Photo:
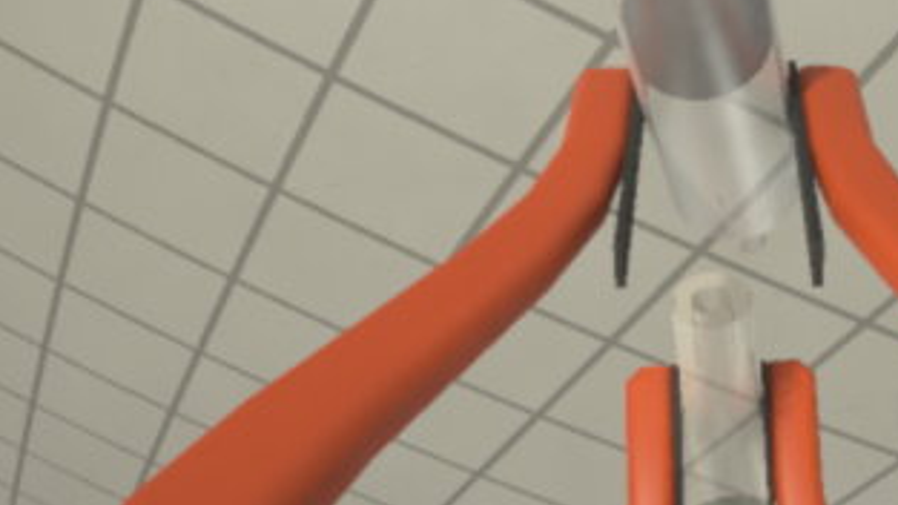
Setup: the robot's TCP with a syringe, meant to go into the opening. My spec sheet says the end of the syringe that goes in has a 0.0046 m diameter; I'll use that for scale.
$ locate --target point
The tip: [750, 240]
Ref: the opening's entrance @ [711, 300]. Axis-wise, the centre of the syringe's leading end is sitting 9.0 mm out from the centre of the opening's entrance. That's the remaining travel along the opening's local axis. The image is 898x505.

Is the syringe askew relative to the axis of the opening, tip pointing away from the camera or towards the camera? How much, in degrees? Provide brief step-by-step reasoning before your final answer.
If it were straight, the syringe would be seen about 47° from end-on
It's seen about 29° from end-on
Its back end leans 47 - 29 = 18° towards the camera, so its tip points away from the camera
=> Away, 18 degrees
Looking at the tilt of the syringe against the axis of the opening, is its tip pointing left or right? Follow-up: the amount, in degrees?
Right, 5 degrees
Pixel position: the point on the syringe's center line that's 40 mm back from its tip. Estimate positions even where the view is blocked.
[701, 37]
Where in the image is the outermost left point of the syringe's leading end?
[735, 242]
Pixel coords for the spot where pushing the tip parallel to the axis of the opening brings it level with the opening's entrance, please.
[754, 294]
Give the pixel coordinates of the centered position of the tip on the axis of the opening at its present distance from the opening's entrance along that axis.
[706, 246]
